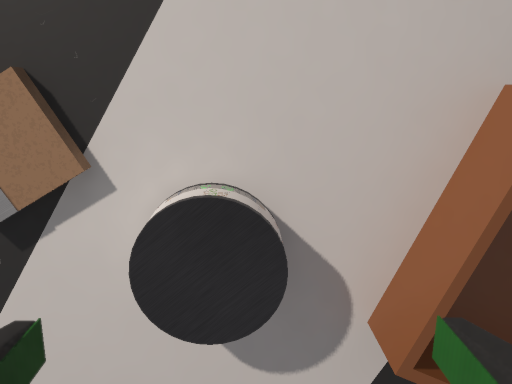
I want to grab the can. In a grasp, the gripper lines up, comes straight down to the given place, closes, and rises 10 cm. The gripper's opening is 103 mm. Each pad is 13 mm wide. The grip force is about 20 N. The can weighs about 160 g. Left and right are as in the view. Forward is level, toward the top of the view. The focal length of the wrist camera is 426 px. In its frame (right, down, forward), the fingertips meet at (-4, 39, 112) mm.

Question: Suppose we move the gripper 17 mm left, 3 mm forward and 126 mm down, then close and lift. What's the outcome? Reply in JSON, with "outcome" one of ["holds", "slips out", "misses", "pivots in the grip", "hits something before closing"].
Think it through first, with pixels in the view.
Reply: Open fingertips: (116, 203) and (304, 203)
Their height above the table: 20 mm
Way in: clear.
The fingers overlap it by 15 mm from their tips.
They meet a corner or a slope.
That's too steep for friction to hold.
Answer: {"outcome": "slips out"}

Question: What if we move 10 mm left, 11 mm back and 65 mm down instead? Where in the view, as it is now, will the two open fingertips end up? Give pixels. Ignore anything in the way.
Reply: (94, 272) and (340, 271)

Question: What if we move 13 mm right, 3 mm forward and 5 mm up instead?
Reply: (86, 340) and (494, 336)

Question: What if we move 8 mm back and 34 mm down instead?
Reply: (92, 303) and (389, 301)
